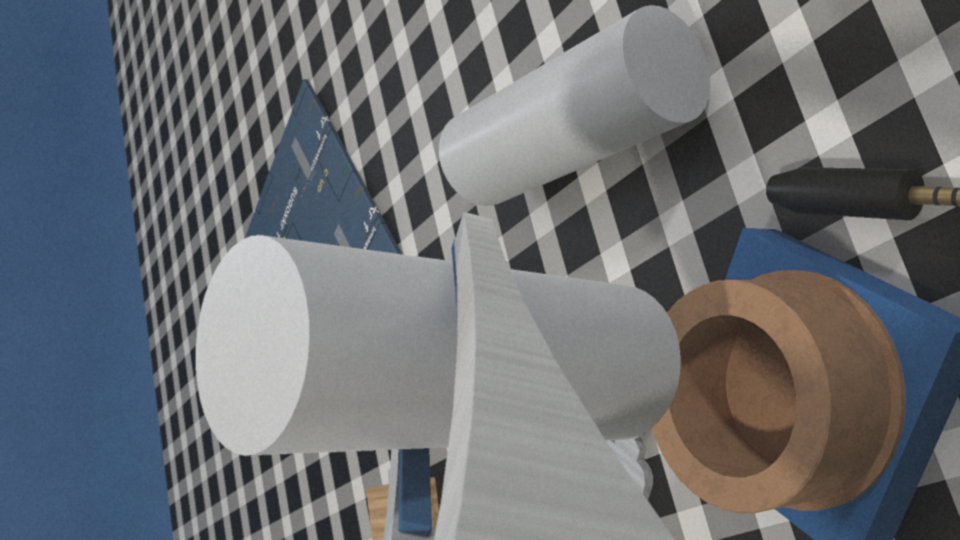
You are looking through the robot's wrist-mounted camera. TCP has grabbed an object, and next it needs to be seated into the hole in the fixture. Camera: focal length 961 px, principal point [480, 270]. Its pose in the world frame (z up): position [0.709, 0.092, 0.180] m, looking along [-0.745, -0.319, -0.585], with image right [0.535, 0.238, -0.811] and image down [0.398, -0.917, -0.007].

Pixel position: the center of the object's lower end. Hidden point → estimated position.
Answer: [615, 361]
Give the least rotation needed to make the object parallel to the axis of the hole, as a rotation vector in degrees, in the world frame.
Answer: [8, -5, 0]
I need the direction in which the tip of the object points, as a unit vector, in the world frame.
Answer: [-0.08, -0.13, -0.99]
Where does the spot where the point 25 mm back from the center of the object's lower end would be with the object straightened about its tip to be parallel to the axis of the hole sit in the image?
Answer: [508, 369]
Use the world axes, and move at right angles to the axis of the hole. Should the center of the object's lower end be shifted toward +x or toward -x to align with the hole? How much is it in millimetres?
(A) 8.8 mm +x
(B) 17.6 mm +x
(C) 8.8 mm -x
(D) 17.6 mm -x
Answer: A
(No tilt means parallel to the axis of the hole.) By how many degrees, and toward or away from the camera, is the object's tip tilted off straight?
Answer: 8.1 degrees, away from the camera.
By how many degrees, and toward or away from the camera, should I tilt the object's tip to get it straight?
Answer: 8.1 degrees, toward the camera.
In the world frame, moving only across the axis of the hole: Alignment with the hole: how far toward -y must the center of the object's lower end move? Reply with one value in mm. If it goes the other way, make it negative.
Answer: 4.1
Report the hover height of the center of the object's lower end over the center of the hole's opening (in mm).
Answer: 23.6
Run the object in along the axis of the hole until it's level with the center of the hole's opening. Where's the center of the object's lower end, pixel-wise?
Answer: [702, 356]
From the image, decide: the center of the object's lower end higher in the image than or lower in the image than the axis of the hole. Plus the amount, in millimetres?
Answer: 8.1 mm higher
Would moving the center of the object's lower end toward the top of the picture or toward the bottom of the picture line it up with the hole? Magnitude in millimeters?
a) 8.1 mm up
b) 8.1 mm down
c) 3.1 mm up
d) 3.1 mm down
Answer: b
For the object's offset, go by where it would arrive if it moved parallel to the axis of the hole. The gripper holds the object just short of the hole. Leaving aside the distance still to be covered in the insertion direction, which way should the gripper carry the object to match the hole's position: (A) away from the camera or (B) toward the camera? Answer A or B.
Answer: B
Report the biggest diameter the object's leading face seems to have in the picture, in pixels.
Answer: 155
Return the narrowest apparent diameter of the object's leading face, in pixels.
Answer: 122
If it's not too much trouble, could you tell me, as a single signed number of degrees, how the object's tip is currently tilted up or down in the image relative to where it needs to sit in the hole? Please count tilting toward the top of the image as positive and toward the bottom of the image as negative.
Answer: -3.9°
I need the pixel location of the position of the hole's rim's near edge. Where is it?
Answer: [795, 391]
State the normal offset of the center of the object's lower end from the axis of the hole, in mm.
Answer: 9.7
